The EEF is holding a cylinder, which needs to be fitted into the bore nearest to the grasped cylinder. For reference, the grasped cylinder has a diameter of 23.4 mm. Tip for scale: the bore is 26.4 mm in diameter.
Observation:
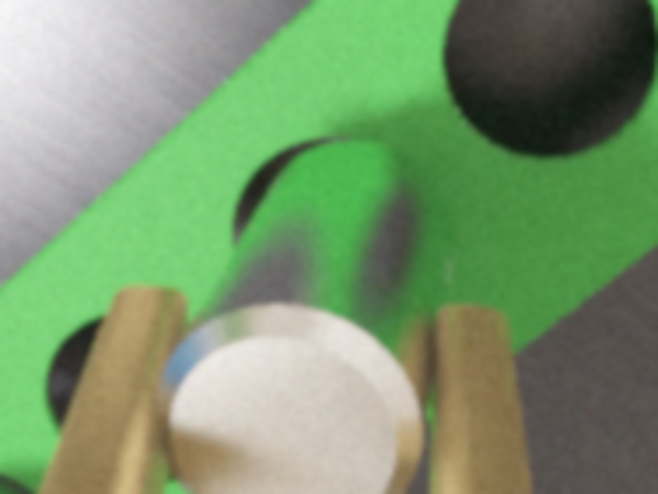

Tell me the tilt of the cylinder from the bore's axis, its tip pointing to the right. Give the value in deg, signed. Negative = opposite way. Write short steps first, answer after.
Tip at (359, 230)
50 mm back along its center line: (288, 425)
If it were straight, that would be at (340, 432)
The difference has a component of 52.1 px to the left
At about 11.54 px/mm, that's 52.1 / 11.54 = 4.5 mm
Its rear end leans asin(4.5 / 50) = 5° that way, so its tip points to the right
=> +5
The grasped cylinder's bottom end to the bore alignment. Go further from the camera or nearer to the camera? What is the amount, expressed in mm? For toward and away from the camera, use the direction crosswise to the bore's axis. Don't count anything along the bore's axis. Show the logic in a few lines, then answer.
Tip at (359, 230), bore at (335, 238)
Gap along the axis ≈ 5.1 mm
Pushed straight in, it lands at (360, 215)
Its miss has a component of 25.6 px nearer to the camera
Scale that way ≈ 7.53 px/mm
Offset = 25.6 / 7.53 = 3.4 mm
=> 3.4 mm further
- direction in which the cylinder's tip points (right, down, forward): [0.07, -0.44, 0.90]
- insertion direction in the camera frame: [-0.02, -0.45, 0.89]
